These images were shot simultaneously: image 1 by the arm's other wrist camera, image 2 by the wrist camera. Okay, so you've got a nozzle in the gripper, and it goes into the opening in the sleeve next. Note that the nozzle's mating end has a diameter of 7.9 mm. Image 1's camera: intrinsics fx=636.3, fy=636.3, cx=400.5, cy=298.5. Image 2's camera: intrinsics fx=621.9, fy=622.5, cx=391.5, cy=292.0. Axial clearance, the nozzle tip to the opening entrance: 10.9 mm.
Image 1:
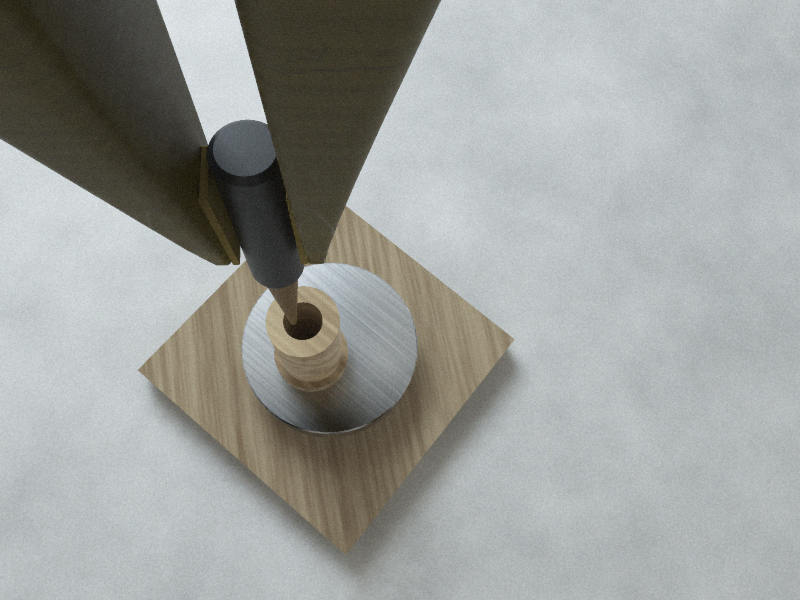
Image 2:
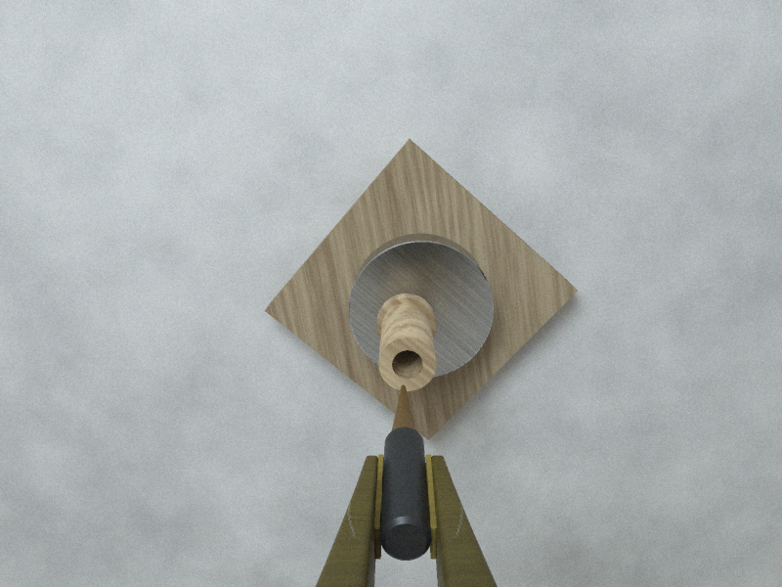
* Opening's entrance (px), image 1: (302, 321)
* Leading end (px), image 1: (293, 321)
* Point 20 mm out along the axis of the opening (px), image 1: (296, 298)
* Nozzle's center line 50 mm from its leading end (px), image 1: (269, 235)
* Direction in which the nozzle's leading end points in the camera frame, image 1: [-0.08, 0.33, 0.94]
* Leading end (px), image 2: (403, 387)
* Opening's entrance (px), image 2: (407, 364)
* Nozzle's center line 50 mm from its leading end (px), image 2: (404, 470)
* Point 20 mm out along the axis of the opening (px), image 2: (408, 390)
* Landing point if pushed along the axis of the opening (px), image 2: (403, 373)
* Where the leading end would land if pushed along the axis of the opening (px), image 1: (297, 332)

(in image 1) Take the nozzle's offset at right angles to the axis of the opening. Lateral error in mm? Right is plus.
-2 mm

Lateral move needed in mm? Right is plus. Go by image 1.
2 mm

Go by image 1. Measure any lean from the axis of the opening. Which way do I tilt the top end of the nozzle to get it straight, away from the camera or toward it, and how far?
Toward the camera, 2 degrees

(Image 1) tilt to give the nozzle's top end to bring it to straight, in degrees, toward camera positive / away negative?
+2°

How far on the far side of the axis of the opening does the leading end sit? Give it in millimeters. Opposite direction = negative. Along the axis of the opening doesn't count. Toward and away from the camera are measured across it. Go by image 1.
-3

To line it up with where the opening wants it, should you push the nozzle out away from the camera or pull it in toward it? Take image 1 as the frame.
Push out

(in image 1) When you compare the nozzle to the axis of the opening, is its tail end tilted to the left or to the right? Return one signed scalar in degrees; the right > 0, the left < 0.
1
